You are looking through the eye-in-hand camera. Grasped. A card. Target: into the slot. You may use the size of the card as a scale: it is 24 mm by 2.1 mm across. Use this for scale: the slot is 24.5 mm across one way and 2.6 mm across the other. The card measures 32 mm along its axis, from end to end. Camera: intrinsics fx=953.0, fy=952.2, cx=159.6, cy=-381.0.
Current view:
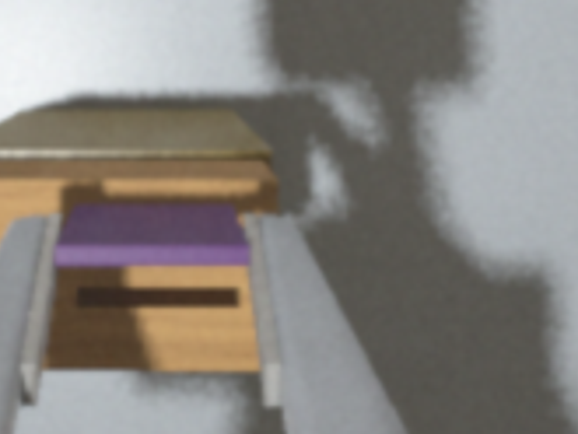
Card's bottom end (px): (153,211)
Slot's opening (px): (158,297)
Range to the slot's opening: 17.5 cm
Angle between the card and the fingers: 23.8°
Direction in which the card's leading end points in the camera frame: [0.00, 0.40, 0.92]
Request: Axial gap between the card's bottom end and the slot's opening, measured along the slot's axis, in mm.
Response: Can't tell exactly from nearly end-on: probably 0 to 15 mm. A look from the side would help.
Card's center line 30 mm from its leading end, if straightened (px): (152,252)
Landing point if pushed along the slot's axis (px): (153,210)
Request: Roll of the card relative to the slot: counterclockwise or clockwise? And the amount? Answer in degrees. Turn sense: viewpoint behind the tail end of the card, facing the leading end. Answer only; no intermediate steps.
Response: 0.0°
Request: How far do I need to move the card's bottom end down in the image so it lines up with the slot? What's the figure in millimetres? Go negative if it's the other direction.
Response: 11
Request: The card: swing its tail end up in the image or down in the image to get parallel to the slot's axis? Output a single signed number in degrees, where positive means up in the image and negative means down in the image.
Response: 0.0
